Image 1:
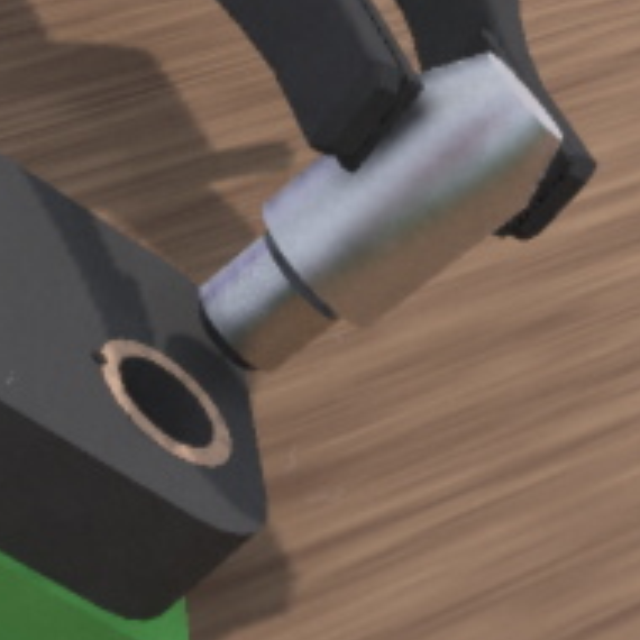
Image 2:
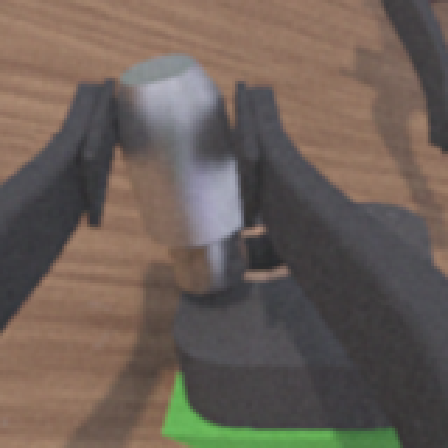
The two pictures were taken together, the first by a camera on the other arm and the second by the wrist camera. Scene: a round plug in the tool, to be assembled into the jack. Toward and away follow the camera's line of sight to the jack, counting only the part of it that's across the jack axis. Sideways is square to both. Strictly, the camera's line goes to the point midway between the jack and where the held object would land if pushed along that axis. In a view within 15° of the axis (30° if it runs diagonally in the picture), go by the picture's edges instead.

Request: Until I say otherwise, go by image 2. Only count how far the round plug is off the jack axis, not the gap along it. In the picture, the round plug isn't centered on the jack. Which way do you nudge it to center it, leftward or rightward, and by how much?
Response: Rightward, 9.7 mm
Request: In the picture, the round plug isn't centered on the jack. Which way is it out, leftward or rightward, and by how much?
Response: Leftward, 9.7 mm
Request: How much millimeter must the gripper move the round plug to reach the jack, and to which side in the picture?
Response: 9.7 mm to the right
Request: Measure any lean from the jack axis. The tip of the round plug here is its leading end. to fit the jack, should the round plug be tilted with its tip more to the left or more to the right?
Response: left
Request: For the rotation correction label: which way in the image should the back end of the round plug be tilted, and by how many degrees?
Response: Right, 7.1°
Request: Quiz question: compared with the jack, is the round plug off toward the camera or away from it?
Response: Toward it
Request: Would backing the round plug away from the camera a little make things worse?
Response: No
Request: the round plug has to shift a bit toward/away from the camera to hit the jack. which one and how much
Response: away, 13.1 mm
